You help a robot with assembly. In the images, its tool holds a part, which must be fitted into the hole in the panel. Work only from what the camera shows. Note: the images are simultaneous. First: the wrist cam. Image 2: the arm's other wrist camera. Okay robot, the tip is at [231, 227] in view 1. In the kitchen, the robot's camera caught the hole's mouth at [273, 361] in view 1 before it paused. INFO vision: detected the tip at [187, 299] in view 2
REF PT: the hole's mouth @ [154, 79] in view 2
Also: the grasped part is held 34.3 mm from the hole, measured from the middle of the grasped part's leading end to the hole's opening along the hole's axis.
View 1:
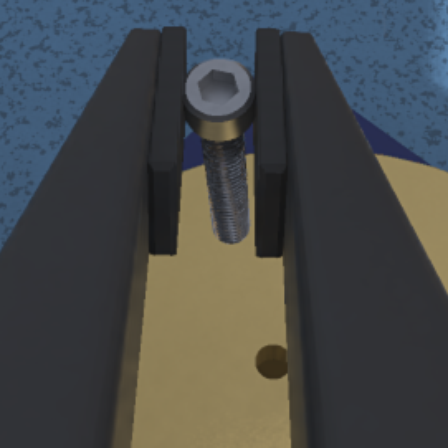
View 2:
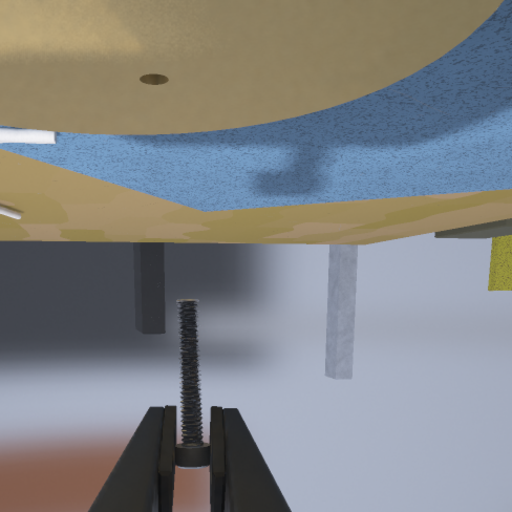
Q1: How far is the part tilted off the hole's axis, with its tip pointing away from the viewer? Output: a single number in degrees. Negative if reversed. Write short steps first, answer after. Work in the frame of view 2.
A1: If it were straight, the part would be seen about 90° from end-on
It's seen about 86° from end-on
Its back end leans 90 - 86 = 4° toward the viewer, so its tip points away from the viewer
Answer: 4
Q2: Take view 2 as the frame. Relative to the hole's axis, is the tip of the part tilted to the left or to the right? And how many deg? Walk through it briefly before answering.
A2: Tip at [187, 299]
20 mm back along its center line: [191, 416]
If it were straight, that would be at [188, 414]
The difference has a component of 2.5 px to the right
At about 5.7 px/mm, that's 2.5 / 5.7 = 0.4 mm
Its back end leans asin(0.4 / 20) = 1° that way, so its tip points to the left
Answer: left, 1°
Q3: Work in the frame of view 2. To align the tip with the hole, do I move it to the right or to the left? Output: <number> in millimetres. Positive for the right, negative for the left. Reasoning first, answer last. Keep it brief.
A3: Tip at [187, 299], hole at [154, 79]
Gap along the axis ≈ 34.3 mm
Pushed straight in, it lands at [185, 80]
Its miss has a component of 31.1 px to the right
Scale that way ≈ 6.32 px/mm
Offset = 31.1 / 6.32 = 4.9 mm
Answer: -4.9
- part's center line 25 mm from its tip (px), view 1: [220, 109]
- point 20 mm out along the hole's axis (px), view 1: [276, 292]
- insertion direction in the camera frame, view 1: [0.01, 0.62, 0.78]
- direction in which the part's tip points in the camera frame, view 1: [0.04, 0.55, 0.83]
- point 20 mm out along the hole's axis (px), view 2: [156, 211]
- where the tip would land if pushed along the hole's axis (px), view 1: [234, 357]
